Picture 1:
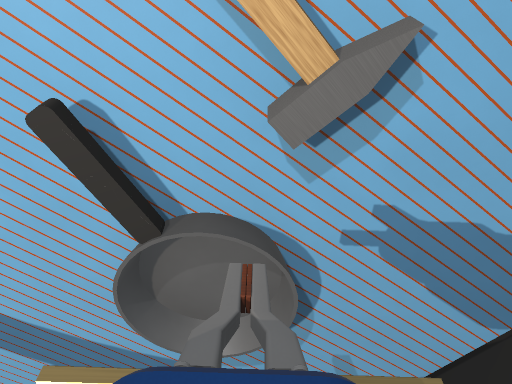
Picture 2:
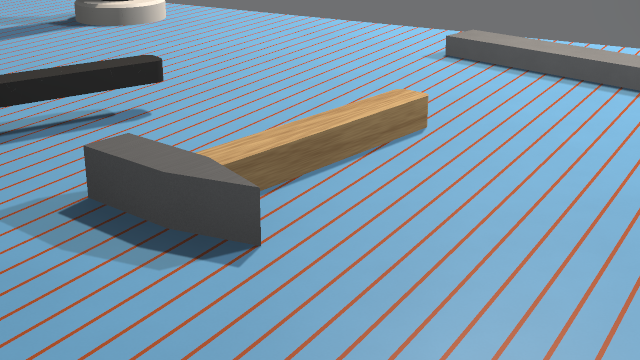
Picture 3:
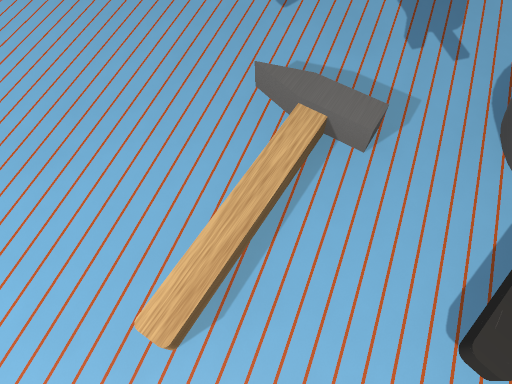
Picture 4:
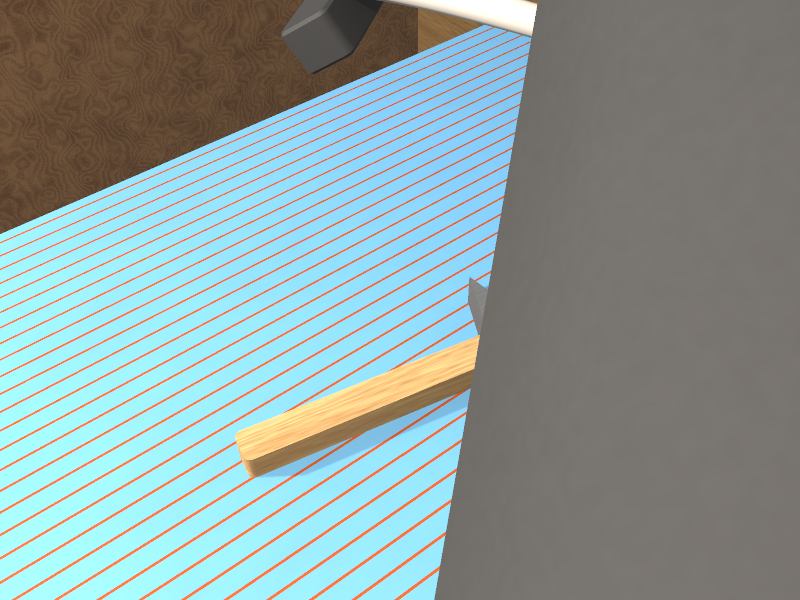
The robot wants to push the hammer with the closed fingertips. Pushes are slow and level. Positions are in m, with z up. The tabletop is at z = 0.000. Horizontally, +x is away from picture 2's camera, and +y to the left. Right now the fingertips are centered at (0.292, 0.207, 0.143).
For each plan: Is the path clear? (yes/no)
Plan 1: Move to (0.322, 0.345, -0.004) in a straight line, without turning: no
